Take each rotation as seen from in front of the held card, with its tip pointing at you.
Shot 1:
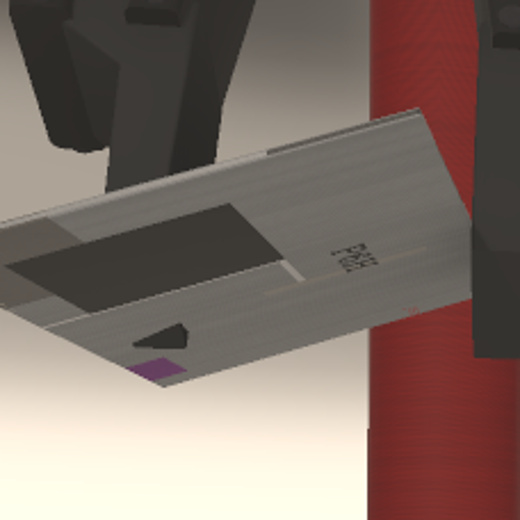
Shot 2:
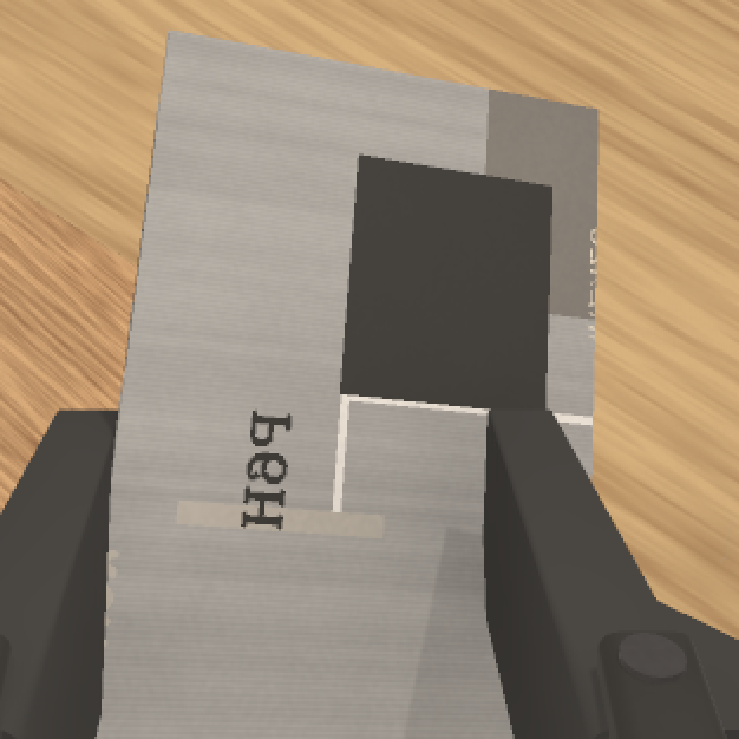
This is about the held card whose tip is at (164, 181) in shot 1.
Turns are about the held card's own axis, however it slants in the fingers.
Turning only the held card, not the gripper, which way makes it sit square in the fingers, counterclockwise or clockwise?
Clockwise
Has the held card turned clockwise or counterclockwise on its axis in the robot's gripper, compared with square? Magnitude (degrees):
Counterclockwise, 17.8°
